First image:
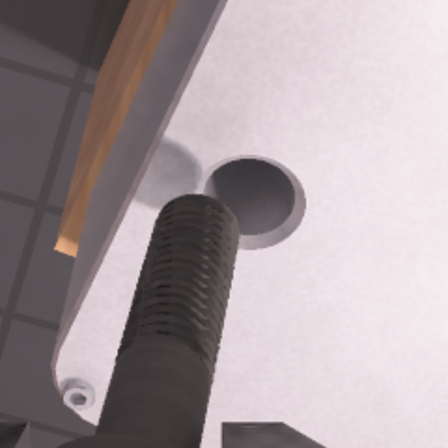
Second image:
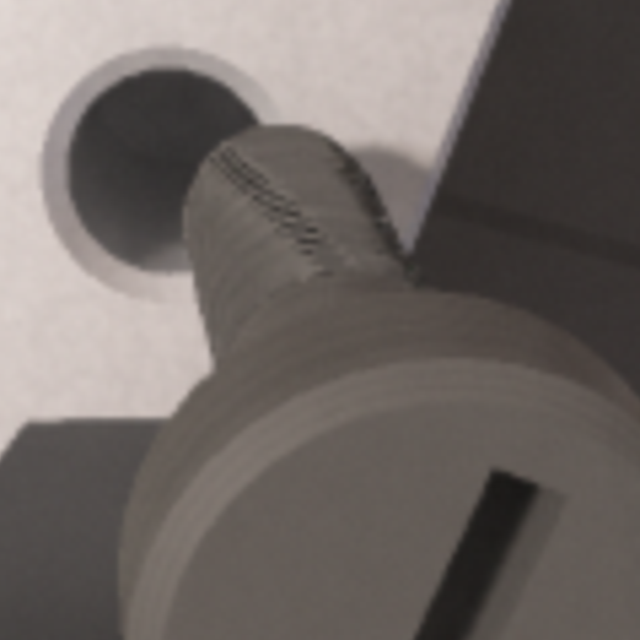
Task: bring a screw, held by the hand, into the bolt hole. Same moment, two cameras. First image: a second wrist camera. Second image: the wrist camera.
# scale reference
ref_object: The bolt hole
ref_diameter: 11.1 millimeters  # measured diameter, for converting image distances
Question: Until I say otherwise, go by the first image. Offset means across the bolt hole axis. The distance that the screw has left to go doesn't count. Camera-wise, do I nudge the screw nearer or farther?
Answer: farther

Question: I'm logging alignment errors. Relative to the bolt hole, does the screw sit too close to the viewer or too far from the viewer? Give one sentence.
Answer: It sits too close to the viewer.

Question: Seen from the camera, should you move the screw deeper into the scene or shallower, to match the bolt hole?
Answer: Deeper

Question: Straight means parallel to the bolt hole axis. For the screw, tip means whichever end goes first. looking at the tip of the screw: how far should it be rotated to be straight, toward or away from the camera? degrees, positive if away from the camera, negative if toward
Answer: -2°

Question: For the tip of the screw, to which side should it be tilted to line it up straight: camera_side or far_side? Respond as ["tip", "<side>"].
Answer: ["tip", "camera_side"]

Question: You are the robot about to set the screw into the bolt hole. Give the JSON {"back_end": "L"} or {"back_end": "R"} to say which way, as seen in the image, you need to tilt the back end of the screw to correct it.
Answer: {"back_end": "R"}

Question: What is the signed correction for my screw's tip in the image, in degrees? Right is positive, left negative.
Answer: -4°

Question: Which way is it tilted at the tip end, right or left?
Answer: right

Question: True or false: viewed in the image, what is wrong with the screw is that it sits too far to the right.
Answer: False

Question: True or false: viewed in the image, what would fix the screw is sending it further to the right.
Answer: True
